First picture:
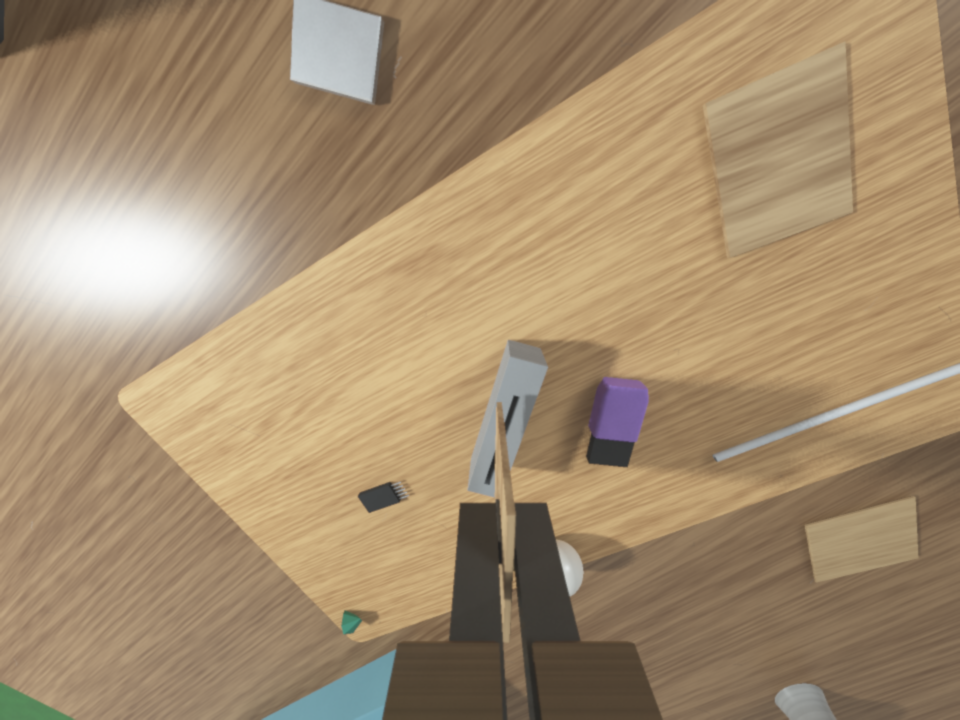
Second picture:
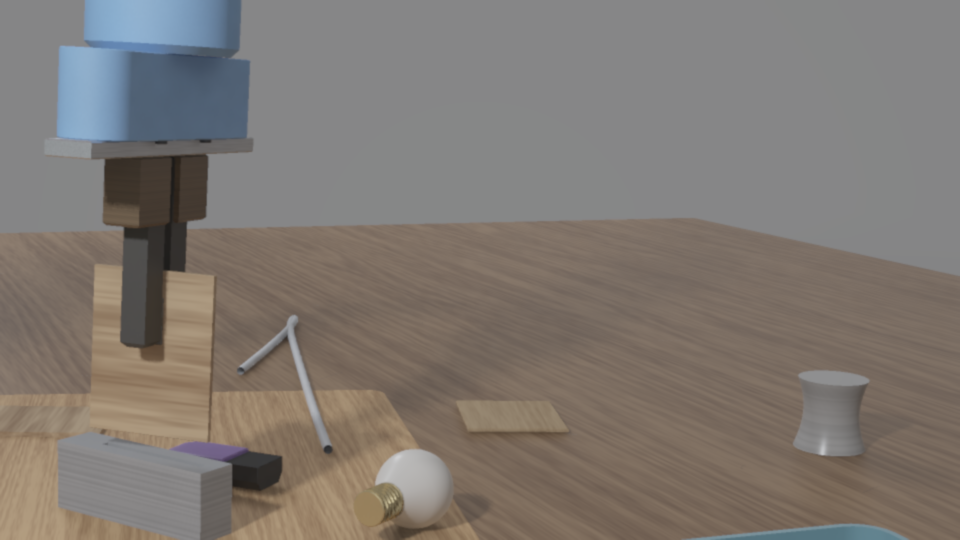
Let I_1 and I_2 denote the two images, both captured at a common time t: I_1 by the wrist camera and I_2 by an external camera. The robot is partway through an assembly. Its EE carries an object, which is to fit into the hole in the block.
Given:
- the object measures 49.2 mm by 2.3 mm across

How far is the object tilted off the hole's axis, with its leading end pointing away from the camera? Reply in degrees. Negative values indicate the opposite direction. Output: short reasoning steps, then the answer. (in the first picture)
If it were straight, the object would be seen about 34° from end-on
It's seen about 35° from end-on
Its back end leans 35 - 34 = 1° farther from the camera, so its leading end points closer to the camera
=> -1

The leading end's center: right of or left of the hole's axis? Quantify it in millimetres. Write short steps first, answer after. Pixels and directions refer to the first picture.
Leading end at (498, 451), hole at (501, 442)
Gap along the axis ≈ 8.0 mm
Pushed straight in, it lands at (497, 441)
Its miss has a component of 3.3 px left
Scale that way ≈ 2.14 px/mm
Offset = 3.3 / 2.14 = 1.5 mm
=> left, 1.5 mm

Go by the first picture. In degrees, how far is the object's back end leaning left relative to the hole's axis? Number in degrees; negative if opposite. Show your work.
Leading end at (498, 451)
50 mm back along its center line: (505, 547)
If it were straight, that would be at (498, 545)
The difference has a component of 6.6 px right
At about 3.24 px/mm, that's 6.6 / 3.24 = 2.0 mm
Its back end leans asin(2.0 / 50) = 2° that way, so its leading end points left
=> -2

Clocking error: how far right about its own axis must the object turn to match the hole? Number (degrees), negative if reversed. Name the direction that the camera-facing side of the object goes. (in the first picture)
+15
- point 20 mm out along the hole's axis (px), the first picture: (501, 469)
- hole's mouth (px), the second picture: (152, 454)
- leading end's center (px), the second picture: (149, 434)
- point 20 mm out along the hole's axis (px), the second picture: (152, 402)
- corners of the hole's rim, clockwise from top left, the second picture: (101, 444), (107, 442), (205, 465), (199, 466)
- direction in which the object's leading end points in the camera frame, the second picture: [-0.06, 0.99, 0.11]
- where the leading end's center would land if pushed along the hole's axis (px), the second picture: (149, 455)

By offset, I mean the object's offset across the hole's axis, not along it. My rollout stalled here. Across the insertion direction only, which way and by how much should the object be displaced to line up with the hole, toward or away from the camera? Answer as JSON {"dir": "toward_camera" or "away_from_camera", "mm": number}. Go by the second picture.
{"dir": "away_from_camera", "mm": 1.1}

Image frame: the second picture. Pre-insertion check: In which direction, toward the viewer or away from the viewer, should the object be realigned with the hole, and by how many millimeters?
Away from the viewer, 1.1 mm
